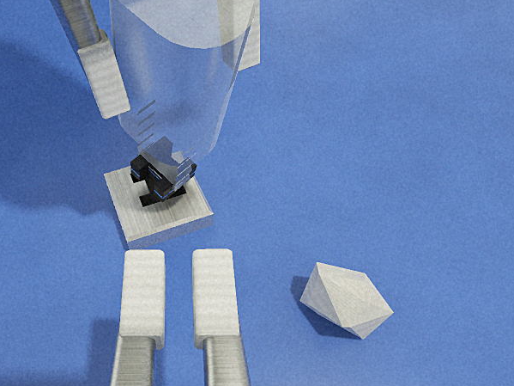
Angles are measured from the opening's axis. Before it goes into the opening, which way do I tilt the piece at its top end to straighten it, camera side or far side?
Far side
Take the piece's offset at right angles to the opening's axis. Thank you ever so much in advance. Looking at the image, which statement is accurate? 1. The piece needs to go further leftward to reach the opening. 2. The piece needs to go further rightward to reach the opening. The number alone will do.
1
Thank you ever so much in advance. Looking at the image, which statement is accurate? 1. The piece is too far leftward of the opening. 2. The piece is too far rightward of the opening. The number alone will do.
2
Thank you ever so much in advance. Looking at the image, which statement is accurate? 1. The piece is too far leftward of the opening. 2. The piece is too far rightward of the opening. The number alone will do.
2
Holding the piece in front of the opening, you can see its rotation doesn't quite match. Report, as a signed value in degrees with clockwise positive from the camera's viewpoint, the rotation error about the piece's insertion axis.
-25 degrees
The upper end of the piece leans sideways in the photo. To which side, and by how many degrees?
Right, 7°
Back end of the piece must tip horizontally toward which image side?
Left
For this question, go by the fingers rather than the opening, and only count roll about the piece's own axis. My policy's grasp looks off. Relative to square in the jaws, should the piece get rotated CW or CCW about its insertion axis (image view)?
CW
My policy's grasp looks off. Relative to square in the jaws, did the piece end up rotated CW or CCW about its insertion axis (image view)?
CCW
